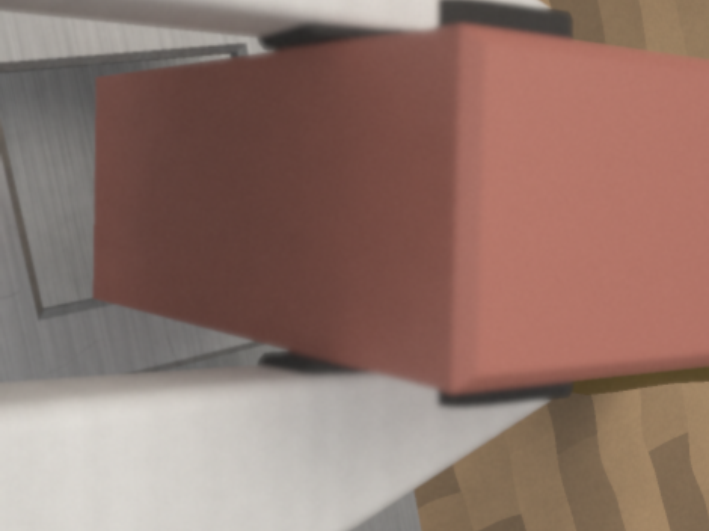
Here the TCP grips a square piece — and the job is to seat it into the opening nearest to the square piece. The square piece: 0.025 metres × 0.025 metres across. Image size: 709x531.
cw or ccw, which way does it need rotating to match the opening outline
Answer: ccw
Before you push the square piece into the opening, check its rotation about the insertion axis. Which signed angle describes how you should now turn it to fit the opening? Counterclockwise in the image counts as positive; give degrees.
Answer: +11°
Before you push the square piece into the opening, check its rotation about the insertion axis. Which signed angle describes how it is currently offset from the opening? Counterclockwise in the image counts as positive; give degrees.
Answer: -11°
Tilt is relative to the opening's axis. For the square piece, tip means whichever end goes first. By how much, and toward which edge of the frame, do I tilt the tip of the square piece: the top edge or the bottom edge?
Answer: 3° toward the bottom edge
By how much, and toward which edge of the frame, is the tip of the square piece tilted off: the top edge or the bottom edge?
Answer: 3° toward the top edge
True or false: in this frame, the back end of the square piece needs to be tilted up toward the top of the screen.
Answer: True
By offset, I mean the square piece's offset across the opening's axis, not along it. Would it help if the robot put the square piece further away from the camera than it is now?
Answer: No
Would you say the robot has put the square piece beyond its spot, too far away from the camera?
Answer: Yes
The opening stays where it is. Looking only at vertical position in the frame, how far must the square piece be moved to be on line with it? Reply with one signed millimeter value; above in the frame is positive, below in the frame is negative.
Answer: +3 mm
